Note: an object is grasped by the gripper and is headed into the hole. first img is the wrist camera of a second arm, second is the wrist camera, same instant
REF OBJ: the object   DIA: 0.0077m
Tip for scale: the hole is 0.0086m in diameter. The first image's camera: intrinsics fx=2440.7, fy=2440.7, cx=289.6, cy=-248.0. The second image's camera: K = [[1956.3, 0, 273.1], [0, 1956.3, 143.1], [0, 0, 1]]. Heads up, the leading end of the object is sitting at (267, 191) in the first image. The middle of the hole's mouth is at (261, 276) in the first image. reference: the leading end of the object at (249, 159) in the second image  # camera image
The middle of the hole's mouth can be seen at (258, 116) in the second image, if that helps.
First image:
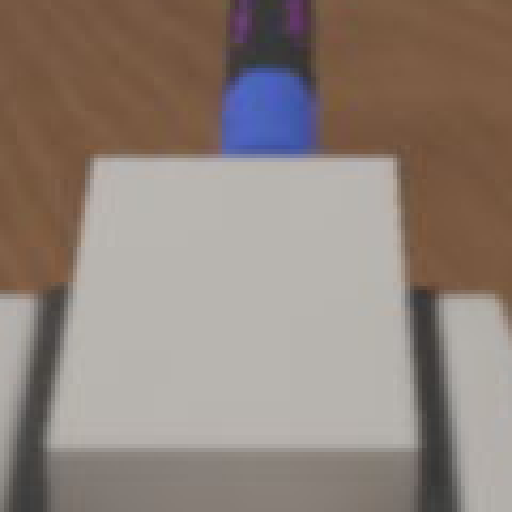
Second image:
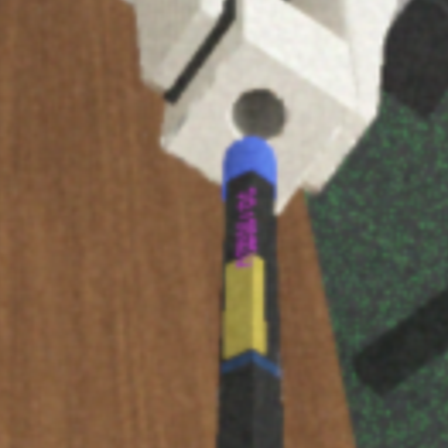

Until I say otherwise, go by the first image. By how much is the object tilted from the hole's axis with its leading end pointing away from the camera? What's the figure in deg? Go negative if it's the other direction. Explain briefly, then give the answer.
Leading end at (267, 191)
30 mm back along its center line: (271, 29)
If it were straight, that would be at (271, 29)
The difference has a component of 0.0 px away from the camera
At about 10.13 px/mm, that's 0.0 / 10.13 = 0.0 mm
Its tail end leans asin(0.0 / 30) = 0° that way
Answer: 0
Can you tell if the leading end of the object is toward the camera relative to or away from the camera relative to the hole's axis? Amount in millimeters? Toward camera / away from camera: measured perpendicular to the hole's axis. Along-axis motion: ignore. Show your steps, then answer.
The first image: leading end at (267, 191), hole at (261, 276)
The second image: leading end at (249, 159), hole at (258, 116)
Let g be the gap along the axis, d the offset away from the first image's camera, and s the offset to the right in the first image
s ≈ 0.3 mm
In the first image it looks 6.5 mm out along the axis: 0.51 g - 0.86 d = 6.5
In the second image it looks 6.3 mm out along the axis: 0.31 g + 0.79 d - 0.53 s = 6.3
Solving: g = 16.0 mm, d = 1.9 mm
Answer: Away, 1.9 mm
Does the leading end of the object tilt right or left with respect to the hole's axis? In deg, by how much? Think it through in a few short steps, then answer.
Leading end at (267, 191)
30 mm back along its center line: (271, 29)
If it were straight, that would be at (271, 29)
The difference has a component of 0.0 px right
At about 11.09 px/mm, that's 0.0 / 11.09 = 0.0 mm
Its tail end leans asin(0.0 / 30) = 0° that way
Answer: 0°
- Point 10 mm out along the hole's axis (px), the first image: (263, 207)
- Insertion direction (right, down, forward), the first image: [0.00, 0.32, -0.95]
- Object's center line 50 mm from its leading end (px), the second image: (249, 295)
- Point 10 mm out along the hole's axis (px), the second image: (258, 137)
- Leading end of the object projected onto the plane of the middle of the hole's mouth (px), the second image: (249, 125)
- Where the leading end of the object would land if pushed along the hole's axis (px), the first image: (265, 300)
